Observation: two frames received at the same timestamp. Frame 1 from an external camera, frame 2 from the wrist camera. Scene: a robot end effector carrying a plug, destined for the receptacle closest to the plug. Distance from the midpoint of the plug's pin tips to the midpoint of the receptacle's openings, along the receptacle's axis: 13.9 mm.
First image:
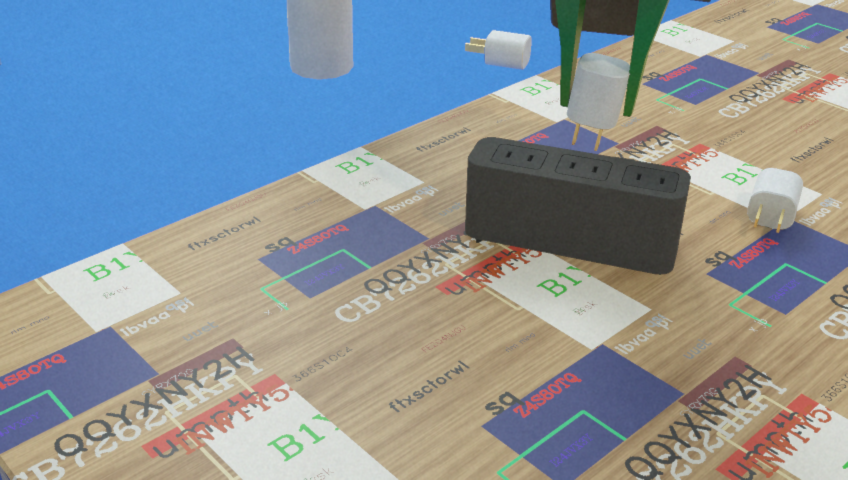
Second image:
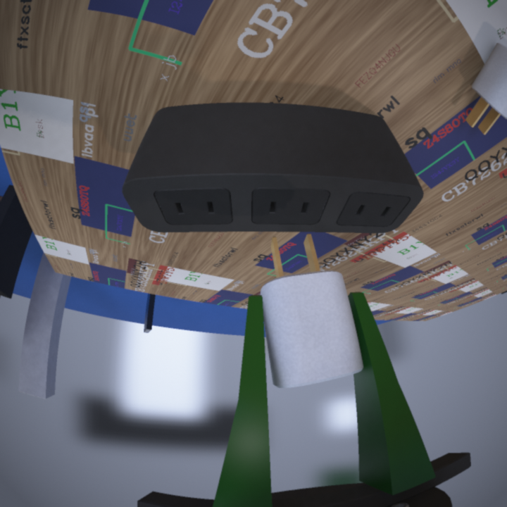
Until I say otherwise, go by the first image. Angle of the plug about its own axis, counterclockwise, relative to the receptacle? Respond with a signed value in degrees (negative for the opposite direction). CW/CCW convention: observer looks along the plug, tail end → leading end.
0

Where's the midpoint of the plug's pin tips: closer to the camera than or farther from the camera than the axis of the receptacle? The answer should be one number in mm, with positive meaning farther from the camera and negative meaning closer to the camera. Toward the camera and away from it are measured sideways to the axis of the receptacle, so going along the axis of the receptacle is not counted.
-0.5

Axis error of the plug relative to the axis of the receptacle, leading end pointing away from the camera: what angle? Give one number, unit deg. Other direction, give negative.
1

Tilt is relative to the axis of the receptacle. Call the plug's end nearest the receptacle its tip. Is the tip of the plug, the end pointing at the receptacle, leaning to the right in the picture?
No

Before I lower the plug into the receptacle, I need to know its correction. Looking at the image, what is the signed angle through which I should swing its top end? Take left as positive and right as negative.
6°
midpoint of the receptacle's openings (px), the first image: [583, 167]
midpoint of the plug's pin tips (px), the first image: [585, 145]
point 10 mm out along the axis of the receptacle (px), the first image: [585, 151]
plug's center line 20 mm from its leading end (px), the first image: [592, 113]
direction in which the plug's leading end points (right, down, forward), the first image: [-0.11, 0.81, 0.58]
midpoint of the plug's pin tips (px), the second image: [290, 239]
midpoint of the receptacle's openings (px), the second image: [288, 207]
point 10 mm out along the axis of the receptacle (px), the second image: [291, 229]
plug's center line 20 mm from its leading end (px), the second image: [301, 291]
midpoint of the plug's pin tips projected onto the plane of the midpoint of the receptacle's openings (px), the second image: [287, 208]
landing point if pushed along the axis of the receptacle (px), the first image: [582, 167]

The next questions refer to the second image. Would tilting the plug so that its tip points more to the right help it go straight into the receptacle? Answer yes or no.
yes

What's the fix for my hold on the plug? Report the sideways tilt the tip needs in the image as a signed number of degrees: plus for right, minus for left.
6°
